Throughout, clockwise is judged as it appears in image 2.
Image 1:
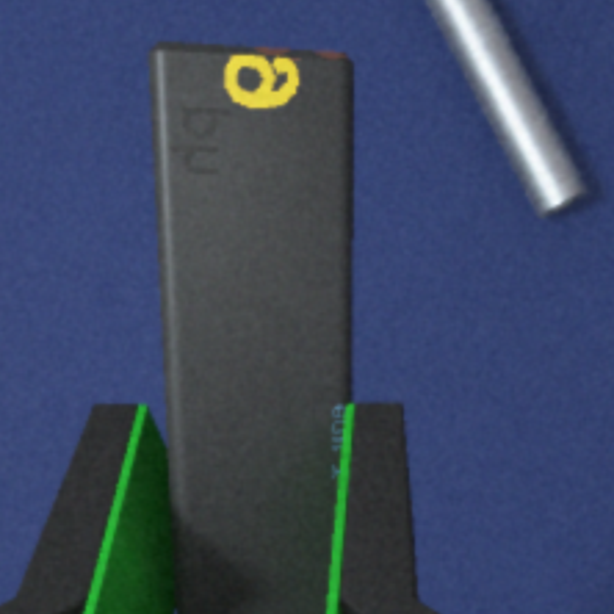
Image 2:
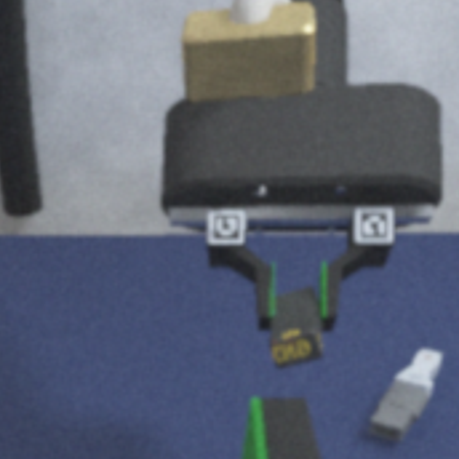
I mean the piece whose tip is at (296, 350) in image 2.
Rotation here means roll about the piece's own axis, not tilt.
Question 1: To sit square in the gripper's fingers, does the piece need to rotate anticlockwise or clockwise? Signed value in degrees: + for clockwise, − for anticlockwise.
18
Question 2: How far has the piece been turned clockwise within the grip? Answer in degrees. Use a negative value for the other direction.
-18
